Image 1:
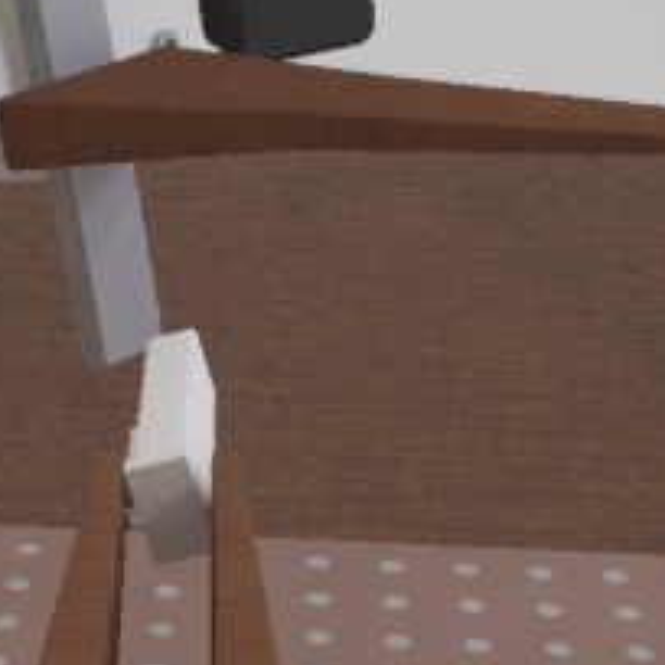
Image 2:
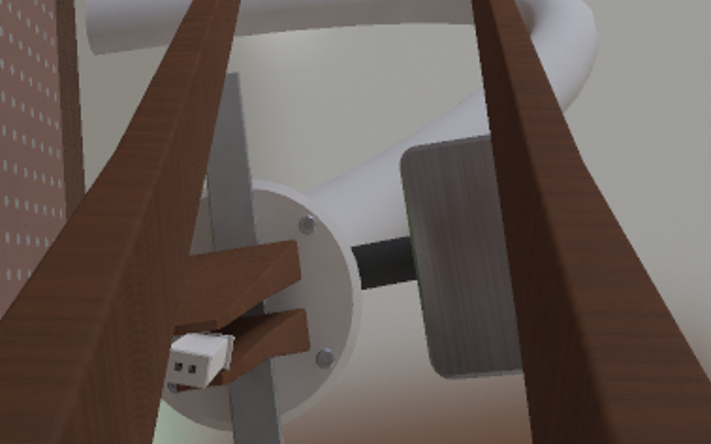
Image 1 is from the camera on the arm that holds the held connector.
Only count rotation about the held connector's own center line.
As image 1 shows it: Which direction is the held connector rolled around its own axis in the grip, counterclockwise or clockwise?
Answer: counterclockwise

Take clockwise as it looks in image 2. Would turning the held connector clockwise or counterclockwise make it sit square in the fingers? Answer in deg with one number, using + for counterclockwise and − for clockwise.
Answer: 17

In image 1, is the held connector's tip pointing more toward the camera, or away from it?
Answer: away

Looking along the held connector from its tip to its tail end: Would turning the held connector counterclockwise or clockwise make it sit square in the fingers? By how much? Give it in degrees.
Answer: 17° counterclockwise

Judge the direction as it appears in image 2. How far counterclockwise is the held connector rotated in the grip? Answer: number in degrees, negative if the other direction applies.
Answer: -17
